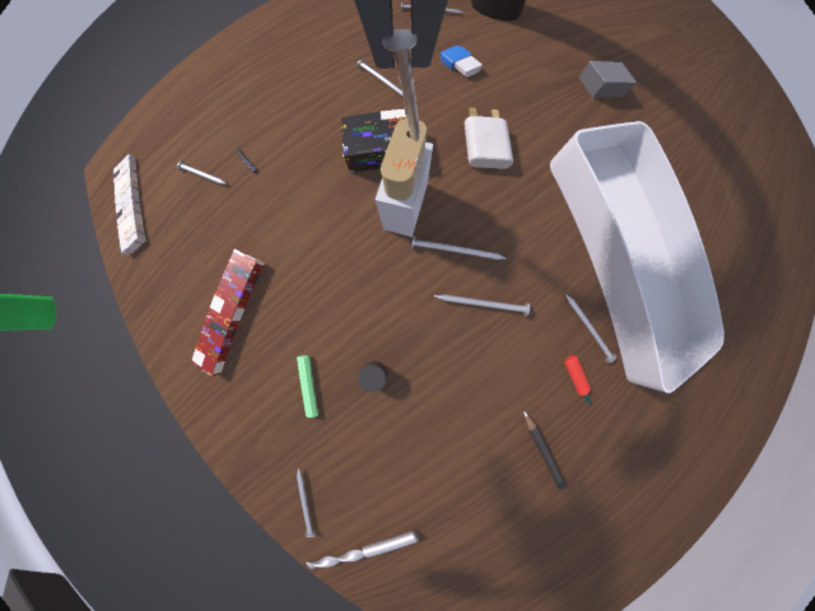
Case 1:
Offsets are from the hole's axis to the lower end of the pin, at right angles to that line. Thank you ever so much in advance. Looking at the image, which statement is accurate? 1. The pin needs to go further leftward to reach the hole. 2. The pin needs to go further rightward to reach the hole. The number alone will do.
1
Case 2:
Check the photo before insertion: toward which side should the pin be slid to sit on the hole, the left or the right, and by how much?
The left, 3 mm
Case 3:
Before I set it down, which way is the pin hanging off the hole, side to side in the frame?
Right
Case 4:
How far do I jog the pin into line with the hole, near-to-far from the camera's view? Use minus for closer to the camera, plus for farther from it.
+9 mm
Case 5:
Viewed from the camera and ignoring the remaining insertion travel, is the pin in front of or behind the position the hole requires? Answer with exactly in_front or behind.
in_front
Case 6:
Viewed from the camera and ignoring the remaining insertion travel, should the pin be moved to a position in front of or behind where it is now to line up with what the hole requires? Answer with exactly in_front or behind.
behind
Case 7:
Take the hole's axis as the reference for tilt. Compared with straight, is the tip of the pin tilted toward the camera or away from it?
The tip is tilted 3.4° away from the camera.
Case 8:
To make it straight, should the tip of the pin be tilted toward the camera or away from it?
The tip should be tilted 3.4° toward the camera.
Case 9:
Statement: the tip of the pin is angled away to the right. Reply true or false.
true
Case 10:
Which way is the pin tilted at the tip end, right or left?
Right
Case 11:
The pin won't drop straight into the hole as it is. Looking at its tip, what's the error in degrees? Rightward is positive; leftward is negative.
+5.3°
